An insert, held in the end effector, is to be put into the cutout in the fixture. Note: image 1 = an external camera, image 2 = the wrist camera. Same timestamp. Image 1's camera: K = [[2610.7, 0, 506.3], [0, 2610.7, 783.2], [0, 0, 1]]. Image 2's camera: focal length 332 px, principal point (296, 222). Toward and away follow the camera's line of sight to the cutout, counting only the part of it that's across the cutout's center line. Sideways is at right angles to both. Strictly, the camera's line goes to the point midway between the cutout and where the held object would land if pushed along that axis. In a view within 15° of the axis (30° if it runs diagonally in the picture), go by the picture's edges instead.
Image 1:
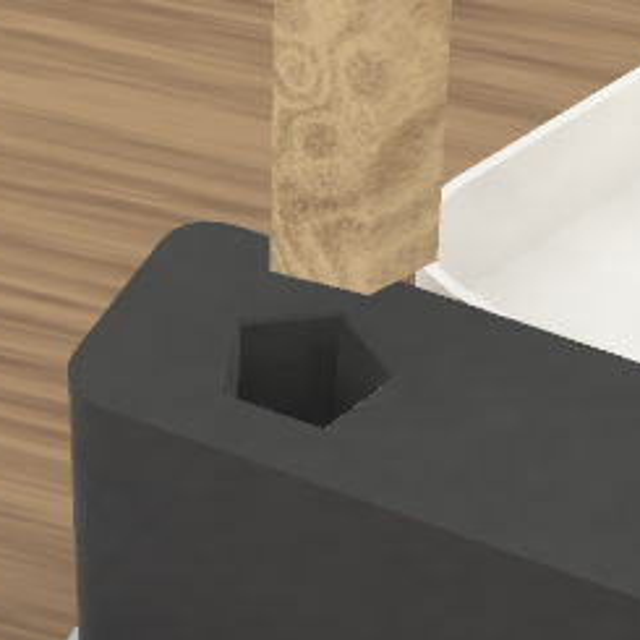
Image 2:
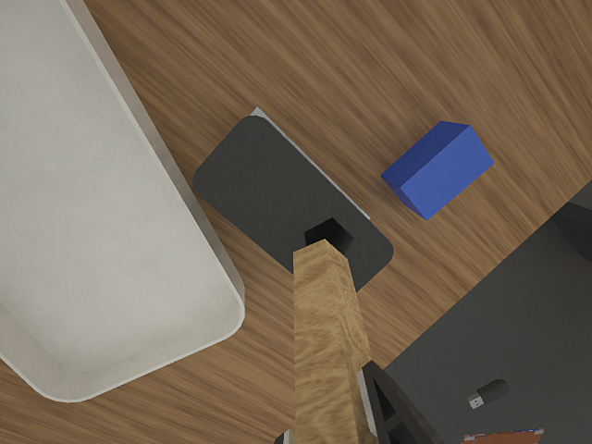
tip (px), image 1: (348, 253)
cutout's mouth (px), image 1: (305, 365)
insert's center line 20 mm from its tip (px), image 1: (353, 118)
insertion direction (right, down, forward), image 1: [-0.10, 0.63, 0.77]
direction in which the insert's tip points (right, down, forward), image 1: [-0.07, 0.78, 0.62]
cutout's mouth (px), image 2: (327, 242)
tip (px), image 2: (318, 262)
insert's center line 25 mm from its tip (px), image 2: (323, 303)
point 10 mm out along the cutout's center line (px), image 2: (331, 250)
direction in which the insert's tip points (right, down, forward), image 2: [-0.01, -0.49, 0.87]
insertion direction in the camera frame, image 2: [-0.07, -0.29, 0.95]
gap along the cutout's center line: 16.9 mm
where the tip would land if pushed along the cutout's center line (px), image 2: (314, 248)
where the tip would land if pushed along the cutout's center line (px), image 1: (342, 344)
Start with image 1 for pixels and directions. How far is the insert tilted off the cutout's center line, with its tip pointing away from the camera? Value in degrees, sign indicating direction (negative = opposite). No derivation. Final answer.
-13
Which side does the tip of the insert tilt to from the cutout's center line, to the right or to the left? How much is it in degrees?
2° right
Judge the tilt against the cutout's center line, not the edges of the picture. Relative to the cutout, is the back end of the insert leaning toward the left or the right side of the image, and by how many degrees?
Toward the left side, 2 degrees
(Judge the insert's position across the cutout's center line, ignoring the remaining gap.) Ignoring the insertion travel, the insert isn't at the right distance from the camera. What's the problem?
It's too far from the camera.
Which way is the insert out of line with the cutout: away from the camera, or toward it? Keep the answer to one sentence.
It is out of line away from the camera.
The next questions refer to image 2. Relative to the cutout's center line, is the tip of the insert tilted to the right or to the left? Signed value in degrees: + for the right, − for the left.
8
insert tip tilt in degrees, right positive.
8
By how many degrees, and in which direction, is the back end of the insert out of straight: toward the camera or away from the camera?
10°, away from the camera
